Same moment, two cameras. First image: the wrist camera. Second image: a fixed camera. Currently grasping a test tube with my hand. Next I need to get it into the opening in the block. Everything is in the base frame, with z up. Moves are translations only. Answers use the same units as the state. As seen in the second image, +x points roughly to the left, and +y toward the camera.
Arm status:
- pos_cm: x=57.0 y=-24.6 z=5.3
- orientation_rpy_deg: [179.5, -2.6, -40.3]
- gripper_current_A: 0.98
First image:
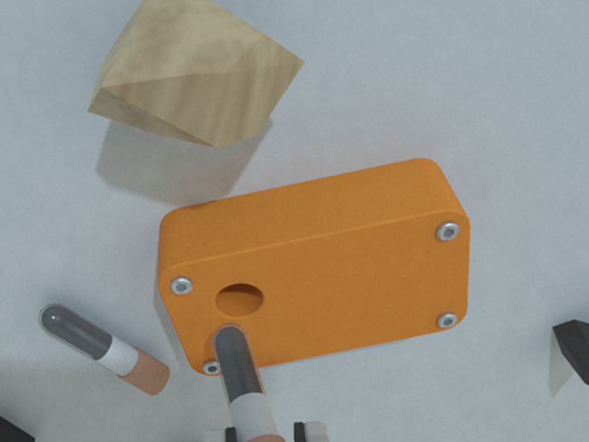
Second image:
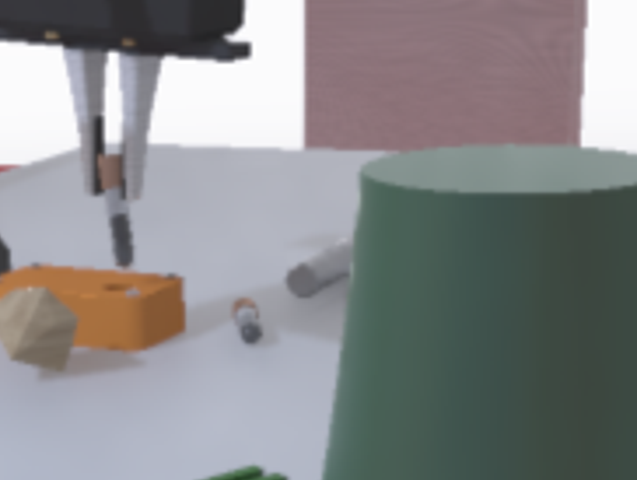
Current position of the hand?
x=57.0 y=-24.6 z=5.3

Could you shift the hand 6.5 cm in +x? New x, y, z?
x=63.5 y=-24.6 z=5.3
